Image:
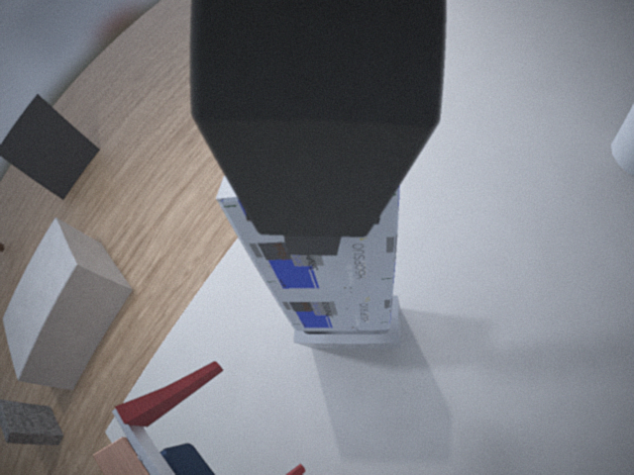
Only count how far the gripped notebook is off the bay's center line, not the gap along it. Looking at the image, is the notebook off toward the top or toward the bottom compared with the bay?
It's off toward the bottom of the image.
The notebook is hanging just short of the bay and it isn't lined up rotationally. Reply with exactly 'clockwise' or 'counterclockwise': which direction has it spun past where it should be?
counterclockwise
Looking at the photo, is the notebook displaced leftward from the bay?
No
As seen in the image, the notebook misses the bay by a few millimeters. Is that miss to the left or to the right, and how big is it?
To the right, 4.0 mm
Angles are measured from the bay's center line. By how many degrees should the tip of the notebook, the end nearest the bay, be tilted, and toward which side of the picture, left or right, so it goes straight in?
7° to the right
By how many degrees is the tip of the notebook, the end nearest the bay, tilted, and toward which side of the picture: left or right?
7° to the left
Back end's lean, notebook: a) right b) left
a
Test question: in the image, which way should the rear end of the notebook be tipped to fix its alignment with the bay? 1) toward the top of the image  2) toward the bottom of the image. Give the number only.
2
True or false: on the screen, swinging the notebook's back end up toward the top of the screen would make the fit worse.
True
